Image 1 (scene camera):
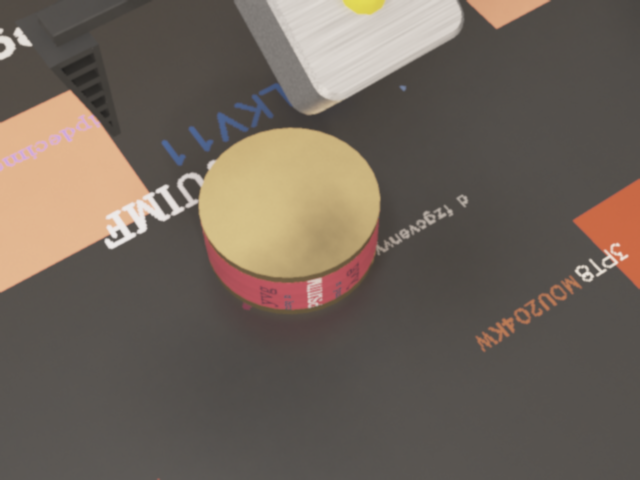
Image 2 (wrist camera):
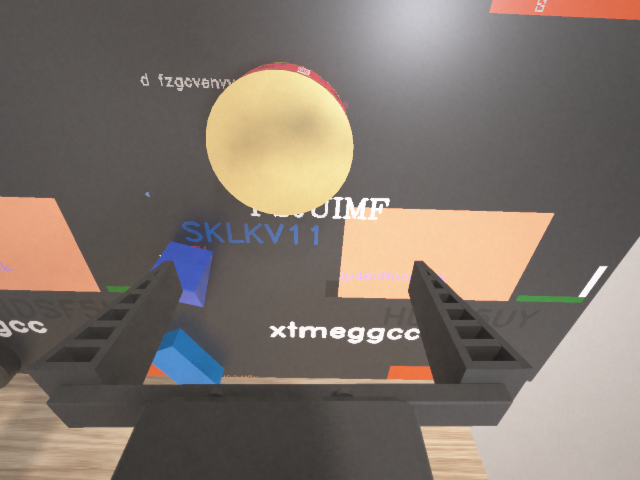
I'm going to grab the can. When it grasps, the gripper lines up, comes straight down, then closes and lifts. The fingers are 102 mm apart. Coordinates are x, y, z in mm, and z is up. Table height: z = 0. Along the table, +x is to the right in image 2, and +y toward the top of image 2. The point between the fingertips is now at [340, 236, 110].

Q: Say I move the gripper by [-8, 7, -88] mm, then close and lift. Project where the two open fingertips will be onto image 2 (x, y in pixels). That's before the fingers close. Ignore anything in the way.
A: [212, 178] and [368, 178]

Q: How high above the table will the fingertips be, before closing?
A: 22 mm

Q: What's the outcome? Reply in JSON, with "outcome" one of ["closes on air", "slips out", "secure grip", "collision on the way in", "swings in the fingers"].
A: {"outcome": "secure grip"}

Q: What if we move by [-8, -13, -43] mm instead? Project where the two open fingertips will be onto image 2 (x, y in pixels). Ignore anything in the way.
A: [198, 243] and [375, 244]

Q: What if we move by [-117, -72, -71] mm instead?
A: [81, 286] and [217, 286]

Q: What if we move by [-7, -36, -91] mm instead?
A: [226, 231] and [363, 231]

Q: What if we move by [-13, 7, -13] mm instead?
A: [155, 245] and [378, 245]

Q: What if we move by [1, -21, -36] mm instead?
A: [212, 261] and [391, 261]

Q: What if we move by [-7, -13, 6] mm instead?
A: [164, 306] and [392, 306]

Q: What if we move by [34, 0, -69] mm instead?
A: [274, 202] and [439, 202]

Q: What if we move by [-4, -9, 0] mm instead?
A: [174, 291] and [399, 291]
